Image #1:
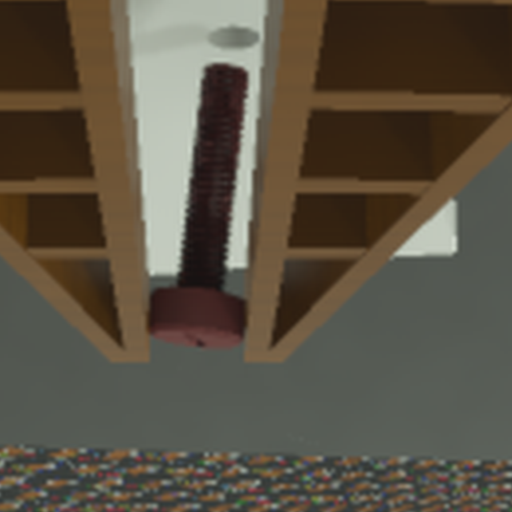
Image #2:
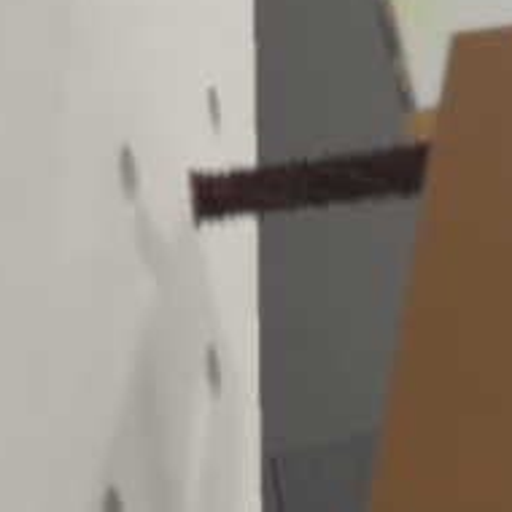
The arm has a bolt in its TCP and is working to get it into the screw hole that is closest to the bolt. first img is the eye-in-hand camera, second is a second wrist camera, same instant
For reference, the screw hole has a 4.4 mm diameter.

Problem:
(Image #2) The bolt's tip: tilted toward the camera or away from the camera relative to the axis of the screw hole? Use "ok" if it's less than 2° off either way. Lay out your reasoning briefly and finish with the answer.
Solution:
If it were straight, the bolt would be seen about 79° from end-on
It's seen about 87° from end-on
Its tail end leans 87 - 79 = 8° away from the camera, so its tip points toward the camera
Answer: toward
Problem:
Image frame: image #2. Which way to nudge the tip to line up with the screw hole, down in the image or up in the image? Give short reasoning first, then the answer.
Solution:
Tip at [191, 198], screw hole at [129, 180]
Gap along the axis ≈ 3.9 mm
Pushed straight in, it lands at [129, 209]
Its miss has a component of 28.6 px down in the image
Scale that way ≈ 16.47 px/mm
Offset = 28.6 / 16.47 = 1.7 mm
Answer: up
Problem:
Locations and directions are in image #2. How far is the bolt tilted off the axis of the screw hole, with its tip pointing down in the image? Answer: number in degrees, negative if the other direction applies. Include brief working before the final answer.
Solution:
Tip at [191, 198]
10 mm back along its center line: [353, 177]
If it were straight, that would be at [352, 172]
The difference has a component of 5.3 px down in the image
At about 16.56 px/mm, that's 5.3 / 16.56 = 0.3 mm
Its tail end leans asin(0.3 / 10) = 2° that way, so its tip points up in the image
Answer: -2
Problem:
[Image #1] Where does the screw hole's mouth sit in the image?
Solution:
[233, 38]
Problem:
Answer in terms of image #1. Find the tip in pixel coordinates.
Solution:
[226, 70]
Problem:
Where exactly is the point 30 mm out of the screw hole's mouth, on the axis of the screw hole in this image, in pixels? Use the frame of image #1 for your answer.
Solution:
[236, 392]
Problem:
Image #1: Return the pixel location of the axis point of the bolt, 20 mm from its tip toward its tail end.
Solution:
[197, 313]
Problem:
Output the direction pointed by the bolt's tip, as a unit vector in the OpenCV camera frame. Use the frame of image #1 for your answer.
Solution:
[0.12, -0.99, 0.13]
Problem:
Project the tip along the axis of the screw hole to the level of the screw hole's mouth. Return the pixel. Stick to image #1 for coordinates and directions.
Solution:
[226, 27]
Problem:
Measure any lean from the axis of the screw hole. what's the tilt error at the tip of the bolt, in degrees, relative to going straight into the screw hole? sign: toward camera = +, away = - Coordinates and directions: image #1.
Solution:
+5°
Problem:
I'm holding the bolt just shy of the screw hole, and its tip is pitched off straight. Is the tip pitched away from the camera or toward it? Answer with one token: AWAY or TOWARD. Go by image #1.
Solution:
TOWARD
